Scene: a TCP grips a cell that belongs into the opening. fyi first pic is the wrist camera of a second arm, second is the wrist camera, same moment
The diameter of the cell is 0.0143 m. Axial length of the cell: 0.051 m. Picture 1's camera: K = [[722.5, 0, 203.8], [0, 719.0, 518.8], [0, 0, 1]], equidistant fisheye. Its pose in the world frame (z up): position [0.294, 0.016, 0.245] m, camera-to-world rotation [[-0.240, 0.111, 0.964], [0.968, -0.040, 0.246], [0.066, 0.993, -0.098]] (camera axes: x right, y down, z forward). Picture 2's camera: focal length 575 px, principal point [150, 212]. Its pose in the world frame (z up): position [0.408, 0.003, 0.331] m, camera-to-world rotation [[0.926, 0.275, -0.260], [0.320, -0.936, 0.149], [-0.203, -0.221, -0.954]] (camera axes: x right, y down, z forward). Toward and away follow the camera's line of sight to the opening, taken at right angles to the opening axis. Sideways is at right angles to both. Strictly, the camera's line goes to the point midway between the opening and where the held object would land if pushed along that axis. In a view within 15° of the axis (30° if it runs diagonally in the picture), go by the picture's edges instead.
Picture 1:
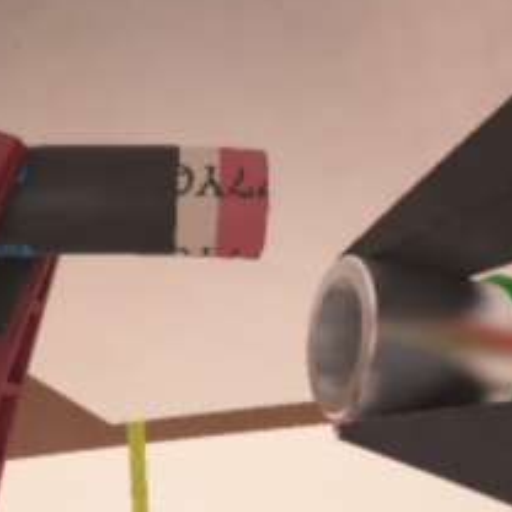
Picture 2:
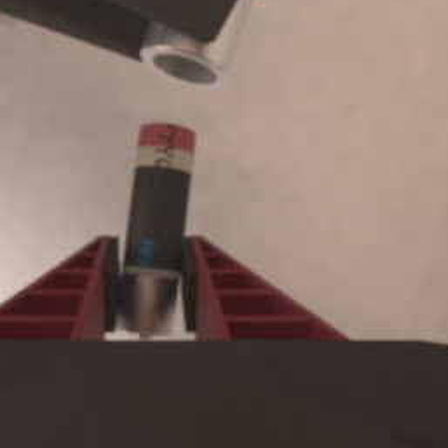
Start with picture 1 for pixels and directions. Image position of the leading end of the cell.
[262, 204]
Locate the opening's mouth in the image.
[336, 335]
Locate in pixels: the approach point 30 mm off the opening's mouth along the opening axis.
[97, 313]
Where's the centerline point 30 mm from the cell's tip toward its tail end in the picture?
[23, 200]
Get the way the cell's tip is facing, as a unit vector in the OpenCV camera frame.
[1.00, 0.02, 0.05]
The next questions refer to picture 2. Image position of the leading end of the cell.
[168, 130]
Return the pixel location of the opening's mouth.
[184, 69]
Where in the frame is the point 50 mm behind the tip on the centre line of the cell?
[143, 332]
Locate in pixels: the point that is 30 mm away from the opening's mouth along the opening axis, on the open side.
[143, 196]
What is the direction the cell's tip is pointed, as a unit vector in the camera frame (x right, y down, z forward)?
[0.12, -0.99, 0.11]
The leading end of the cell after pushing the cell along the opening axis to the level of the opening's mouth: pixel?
[181, 91]
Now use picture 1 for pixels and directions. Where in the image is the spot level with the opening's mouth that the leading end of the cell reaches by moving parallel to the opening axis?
[340, 217]
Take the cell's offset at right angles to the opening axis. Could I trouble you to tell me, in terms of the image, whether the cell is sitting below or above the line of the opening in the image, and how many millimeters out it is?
Above, 15.4 mm
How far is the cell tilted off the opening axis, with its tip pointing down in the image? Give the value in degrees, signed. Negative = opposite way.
-4
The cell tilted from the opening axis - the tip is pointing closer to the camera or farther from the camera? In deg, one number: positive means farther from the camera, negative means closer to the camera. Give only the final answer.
-10
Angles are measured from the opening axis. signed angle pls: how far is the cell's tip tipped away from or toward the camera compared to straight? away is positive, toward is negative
-10°
